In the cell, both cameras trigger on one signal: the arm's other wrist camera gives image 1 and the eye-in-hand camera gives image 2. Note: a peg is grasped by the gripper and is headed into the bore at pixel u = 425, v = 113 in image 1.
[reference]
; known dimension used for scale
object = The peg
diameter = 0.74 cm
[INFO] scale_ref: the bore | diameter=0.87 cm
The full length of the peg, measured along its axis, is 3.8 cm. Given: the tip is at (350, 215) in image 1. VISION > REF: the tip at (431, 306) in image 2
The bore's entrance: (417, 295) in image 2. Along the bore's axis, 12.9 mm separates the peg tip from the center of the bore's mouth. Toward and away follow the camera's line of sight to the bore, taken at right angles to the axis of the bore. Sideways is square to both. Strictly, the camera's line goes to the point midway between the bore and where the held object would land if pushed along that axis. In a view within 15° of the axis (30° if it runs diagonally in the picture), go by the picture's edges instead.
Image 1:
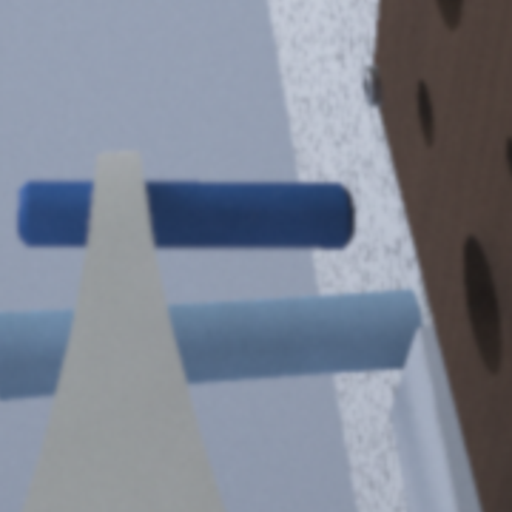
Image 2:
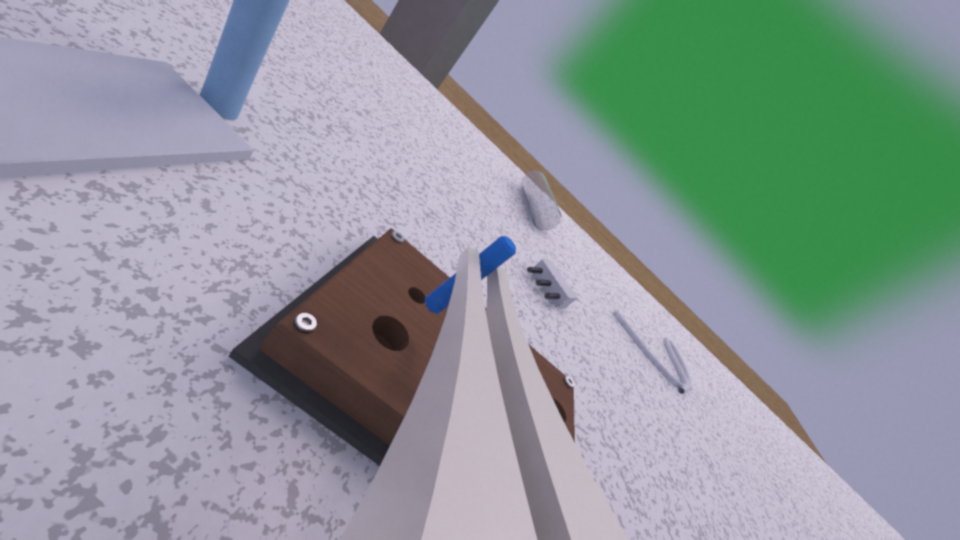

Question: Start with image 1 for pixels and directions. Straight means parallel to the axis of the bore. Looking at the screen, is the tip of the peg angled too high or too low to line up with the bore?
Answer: Too low
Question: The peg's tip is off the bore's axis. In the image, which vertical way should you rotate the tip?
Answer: Up
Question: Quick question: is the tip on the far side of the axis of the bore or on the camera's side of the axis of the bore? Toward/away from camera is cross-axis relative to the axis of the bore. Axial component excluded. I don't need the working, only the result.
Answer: Camera's side
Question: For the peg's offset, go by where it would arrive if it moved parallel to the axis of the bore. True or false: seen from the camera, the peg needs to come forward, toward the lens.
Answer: False
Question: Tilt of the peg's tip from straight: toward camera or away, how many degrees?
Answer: Away, 4°
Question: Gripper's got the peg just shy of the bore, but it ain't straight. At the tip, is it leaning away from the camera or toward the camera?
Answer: Away
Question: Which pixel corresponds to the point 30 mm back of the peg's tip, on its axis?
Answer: (88, 213)
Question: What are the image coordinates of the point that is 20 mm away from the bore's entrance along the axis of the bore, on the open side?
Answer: (268, 125)
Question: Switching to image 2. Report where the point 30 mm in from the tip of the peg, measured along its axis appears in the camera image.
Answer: (492, 257)
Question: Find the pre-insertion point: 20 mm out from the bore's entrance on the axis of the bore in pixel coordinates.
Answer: (446, 264)
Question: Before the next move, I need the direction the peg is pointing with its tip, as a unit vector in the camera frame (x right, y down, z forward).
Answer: [-0.71, 0.56, 0.42]
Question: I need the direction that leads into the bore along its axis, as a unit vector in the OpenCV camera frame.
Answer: [-0.63, 0.63, 0.46]
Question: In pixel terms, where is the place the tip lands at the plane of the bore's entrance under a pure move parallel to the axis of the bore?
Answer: (411, 326)
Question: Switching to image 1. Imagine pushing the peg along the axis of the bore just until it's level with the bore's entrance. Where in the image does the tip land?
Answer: (464, 207)
